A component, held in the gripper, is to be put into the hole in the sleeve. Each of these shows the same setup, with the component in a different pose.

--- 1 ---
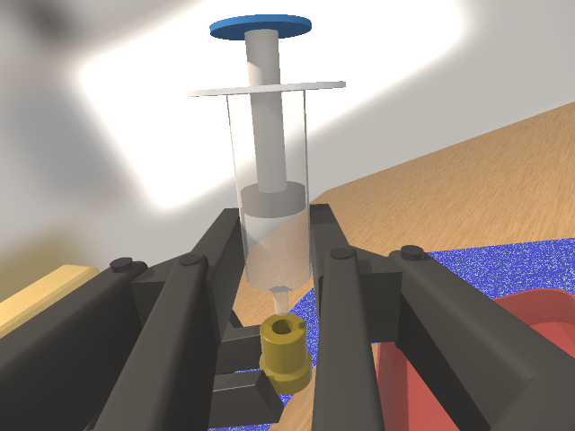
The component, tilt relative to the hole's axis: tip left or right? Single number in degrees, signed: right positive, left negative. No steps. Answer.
0

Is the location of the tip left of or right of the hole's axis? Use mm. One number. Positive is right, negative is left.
0.0

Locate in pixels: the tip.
[282, 311]

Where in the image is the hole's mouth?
[283, 326]

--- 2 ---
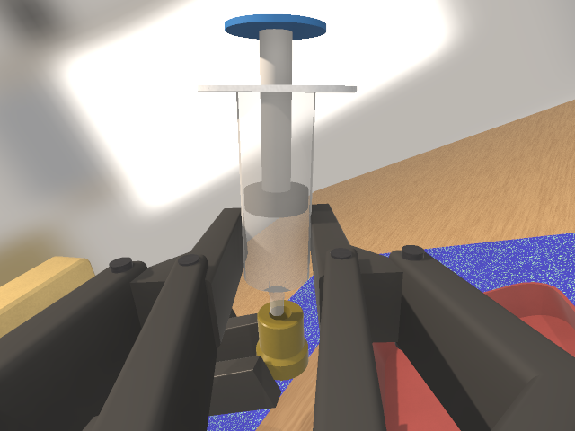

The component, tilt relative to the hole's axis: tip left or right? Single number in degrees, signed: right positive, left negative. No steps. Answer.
-3

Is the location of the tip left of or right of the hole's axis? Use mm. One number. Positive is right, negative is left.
-1.2

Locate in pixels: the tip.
[276, 312]

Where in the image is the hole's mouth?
[280, 312]

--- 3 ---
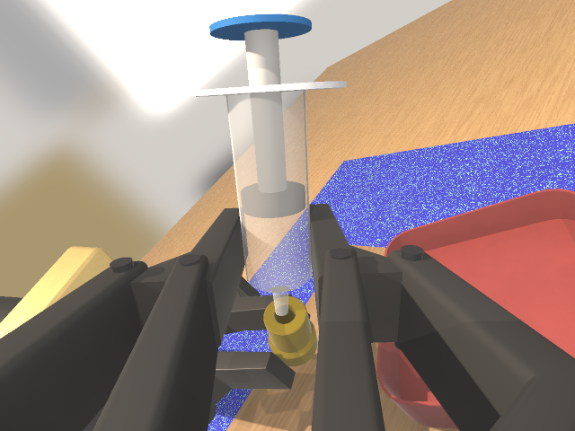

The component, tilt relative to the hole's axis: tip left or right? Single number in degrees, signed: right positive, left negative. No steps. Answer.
-11

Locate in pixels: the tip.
[282, 311]

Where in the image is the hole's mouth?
[284, 314]

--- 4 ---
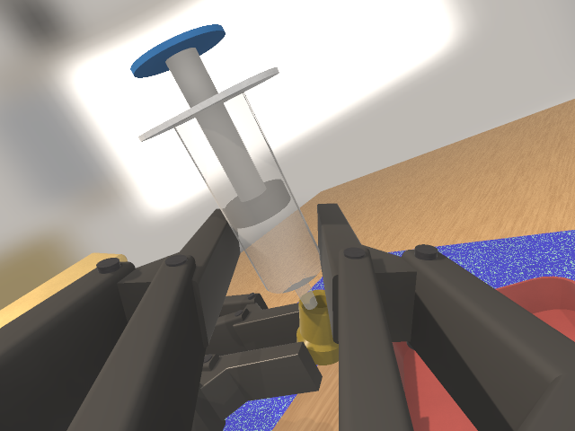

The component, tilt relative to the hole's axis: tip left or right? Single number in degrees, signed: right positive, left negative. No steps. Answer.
21

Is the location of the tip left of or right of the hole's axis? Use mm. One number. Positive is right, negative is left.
-3.4

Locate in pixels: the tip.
[311, 305]

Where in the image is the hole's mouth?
[320, 301]

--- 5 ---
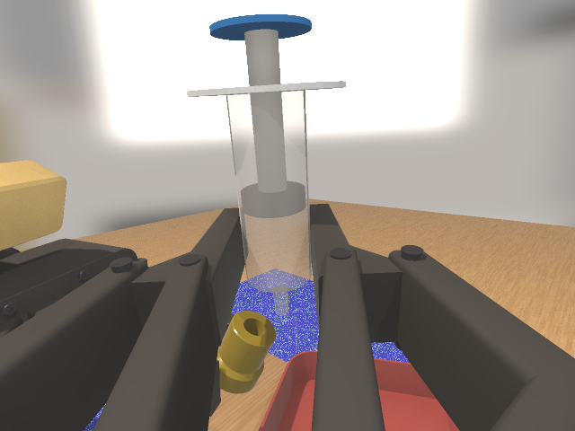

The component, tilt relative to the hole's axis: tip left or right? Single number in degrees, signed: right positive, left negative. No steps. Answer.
26

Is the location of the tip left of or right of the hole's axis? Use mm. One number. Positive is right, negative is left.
6.3

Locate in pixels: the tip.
[282, 311]

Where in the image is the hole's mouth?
[254, 326]

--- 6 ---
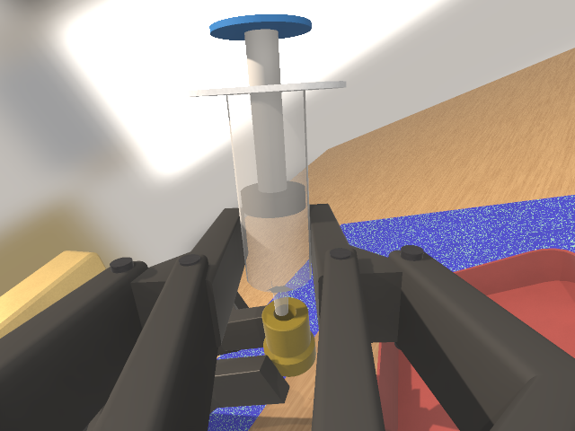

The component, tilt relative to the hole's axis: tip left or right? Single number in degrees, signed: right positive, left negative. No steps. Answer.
-3

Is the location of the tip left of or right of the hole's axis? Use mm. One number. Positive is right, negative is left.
-1.1

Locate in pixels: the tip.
[282, 311]

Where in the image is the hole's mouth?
[285, 312]

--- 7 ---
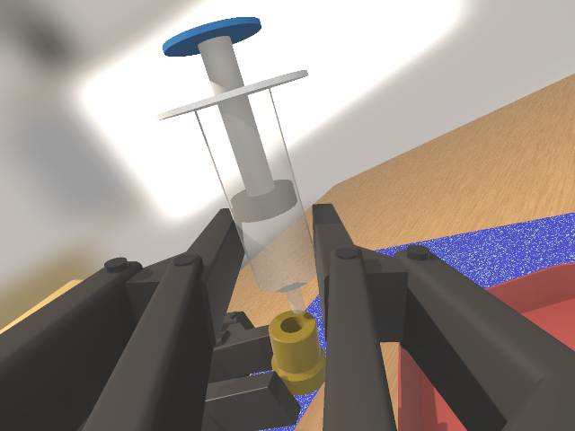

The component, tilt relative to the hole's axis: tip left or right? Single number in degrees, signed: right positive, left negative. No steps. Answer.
7

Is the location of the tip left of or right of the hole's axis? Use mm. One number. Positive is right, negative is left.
3.4

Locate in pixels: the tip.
[299, 309]

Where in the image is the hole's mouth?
[292, 324]

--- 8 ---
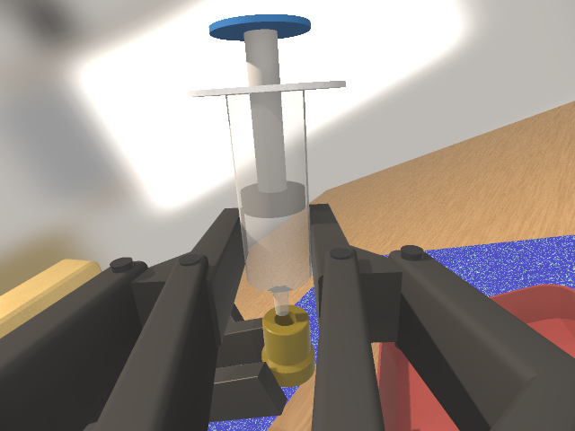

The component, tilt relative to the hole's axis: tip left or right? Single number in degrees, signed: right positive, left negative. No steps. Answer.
0

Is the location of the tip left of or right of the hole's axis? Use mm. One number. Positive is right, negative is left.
-1.1

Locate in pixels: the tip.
[282, 311]

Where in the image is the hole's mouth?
[285, 318]
